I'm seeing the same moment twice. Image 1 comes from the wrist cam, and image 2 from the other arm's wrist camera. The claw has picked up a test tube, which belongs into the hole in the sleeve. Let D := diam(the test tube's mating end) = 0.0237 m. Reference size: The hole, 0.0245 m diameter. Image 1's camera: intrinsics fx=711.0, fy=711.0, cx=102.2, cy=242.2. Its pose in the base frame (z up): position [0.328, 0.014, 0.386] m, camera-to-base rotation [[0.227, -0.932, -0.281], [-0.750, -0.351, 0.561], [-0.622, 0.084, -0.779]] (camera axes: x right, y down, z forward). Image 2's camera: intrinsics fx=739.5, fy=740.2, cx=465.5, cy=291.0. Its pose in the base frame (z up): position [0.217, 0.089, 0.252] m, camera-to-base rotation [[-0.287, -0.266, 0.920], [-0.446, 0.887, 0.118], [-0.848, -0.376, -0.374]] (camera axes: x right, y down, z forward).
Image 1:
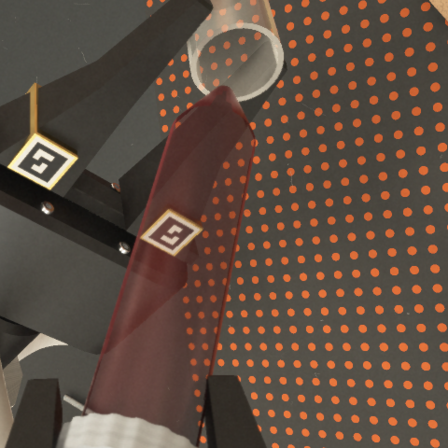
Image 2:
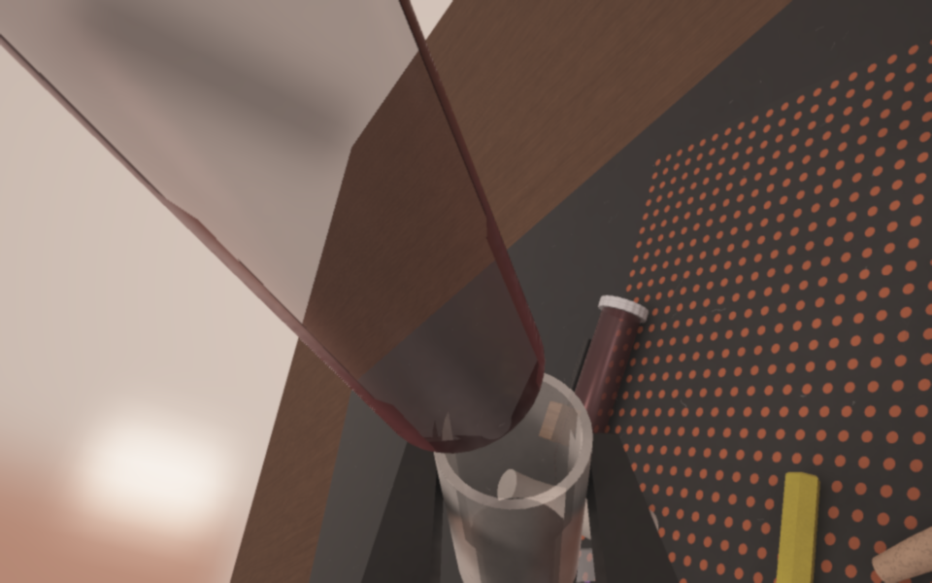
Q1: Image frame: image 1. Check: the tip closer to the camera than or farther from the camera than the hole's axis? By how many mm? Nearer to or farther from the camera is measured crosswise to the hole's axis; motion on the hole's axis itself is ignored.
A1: Farther, 0.4 mm
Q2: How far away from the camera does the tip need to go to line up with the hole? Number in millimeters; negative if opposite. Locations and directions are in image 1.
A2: -0.4
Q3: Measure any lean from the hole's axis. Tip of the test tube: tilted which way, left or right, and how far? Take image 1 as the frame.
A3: 15° to the right
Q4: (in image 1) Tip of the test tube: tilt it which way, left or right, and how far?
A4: 15° to the left
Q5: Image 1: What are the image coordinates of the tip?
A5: x=223, y=93
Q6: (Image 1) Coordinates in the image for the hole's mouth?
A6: x=236, y=64
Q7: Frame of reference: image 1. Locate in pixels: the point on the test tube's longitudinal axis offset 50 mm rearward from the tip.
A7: x=193, y=214
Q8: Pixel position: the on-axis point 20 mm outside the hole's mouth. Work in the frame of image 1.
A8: x=245, y=104
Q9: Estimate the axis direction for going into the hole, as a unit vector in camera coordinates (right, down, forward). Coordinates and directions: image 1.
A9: [0.00, -0.74, 0.67]
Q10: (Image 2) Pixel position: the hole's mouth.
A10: x=511, y=433
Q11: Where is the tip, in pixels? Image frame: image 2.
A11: x=492, y=421
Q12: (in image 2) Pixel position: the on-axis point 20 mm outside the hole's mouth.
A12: x=508, y=367
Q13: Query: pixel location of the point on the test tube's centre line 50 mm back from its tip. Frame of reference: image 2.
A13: x=383, y=255
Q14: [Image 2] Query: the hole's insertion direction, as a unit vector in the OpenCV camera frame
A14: [0.07, 0.65, 0.76]
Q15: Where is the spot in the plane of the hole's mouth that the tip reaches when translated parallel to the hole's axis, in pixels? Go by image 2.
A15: x=496, y=457
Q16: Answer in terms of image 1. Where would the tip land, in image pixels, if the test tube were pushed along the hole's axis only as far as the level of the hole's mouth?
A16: x=219, y=69
